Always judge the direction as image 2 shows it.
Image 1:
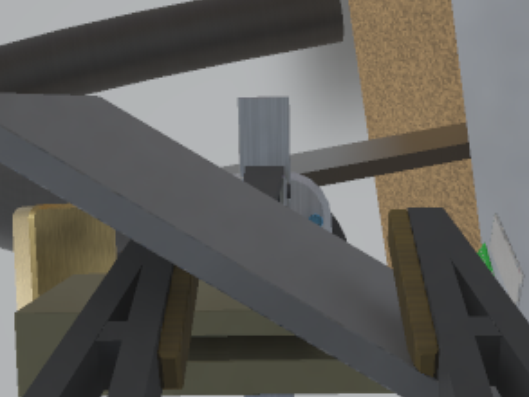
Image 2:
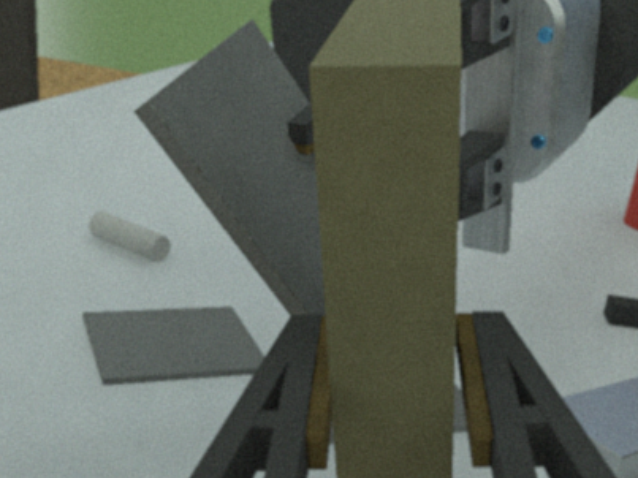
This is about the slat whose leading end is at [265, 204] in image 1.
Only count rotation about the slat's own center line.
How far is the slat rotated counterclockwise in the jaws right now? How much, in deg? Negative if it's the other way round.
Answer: 31.6

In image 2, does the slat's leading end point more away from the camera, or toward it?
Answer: toward
